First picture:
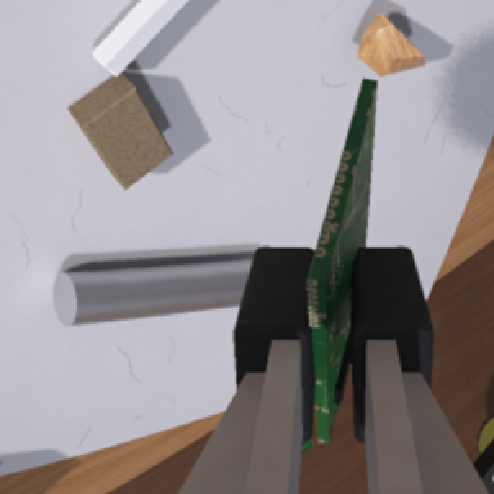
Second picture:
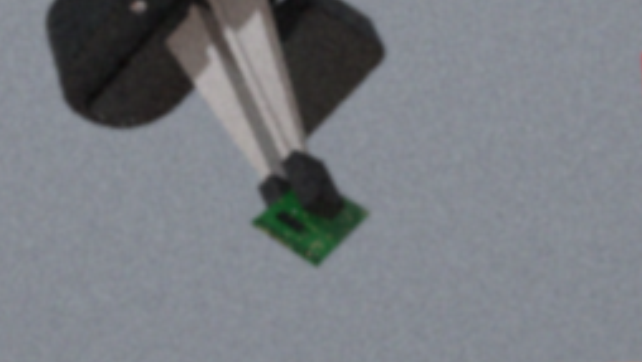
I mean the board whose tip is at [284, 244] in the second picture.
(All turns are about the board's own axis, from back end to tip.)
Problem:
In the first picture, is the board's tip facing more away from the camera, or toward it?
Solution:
away

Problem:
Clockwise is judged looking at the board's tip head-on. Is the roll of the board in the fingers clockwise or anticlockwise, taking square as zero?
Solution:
anticlockwise

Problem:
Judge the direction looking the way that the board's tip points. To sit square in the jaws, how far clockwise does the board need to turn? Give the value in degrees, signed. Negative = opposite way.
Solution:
-13
